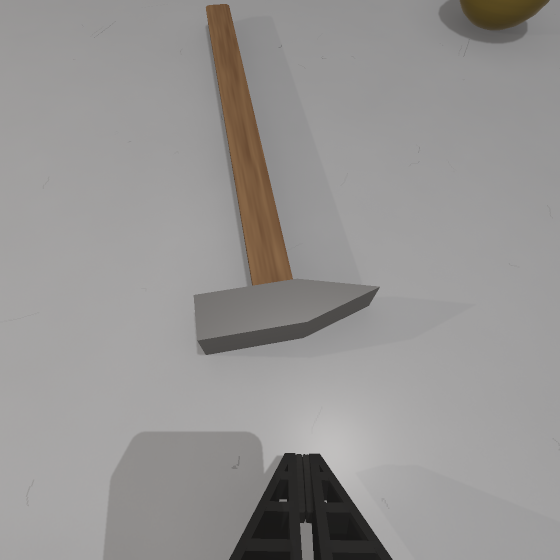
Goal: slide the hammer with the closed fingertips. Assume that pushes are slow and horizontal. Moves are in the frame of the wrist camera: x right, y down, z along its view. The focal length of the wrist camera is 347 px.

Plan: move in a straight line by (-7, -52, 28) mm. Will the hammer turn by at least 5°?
No.

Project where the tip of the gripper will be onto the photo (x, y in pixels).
(280, 304)

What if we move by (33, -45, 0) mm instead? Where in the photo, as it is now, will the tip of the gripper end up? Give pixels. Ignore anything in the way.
(397, 331)

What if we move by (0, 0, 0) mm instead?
(301, 459)

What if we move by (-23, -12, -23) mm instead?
(227, 459)

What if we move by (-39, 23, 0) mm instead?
(191, 524)
